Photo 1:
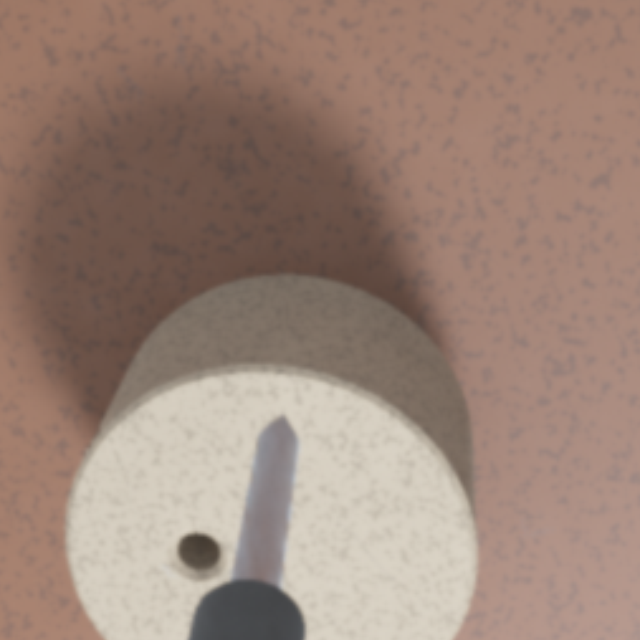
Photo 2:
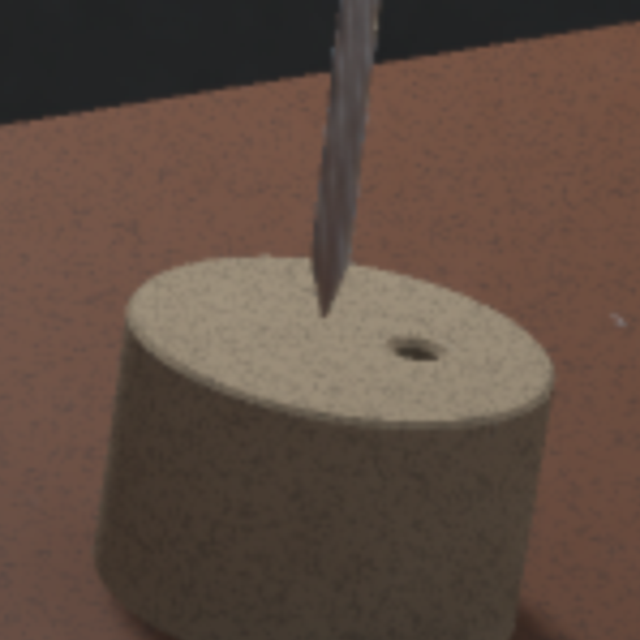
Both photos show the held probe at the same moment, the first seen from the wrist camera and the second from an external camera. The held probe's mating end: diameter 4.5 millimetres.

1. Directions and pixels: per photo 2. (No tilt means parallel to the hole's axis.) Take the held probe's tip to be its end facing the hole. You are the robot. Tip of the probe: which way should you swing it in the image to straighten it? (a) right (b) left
b

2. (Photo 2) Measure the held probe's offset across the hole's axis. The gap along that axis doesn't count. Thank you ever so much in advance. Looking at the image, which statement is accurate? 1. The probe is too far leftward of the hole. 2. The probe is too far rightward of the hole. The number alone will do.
1

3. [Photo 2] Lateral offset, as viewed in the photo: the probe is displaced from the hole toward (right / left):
Left

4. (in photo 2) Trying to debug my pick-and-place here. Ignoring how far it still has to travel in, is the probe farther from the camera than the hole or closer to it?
Closer

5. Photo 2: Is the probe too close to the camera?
Yes.
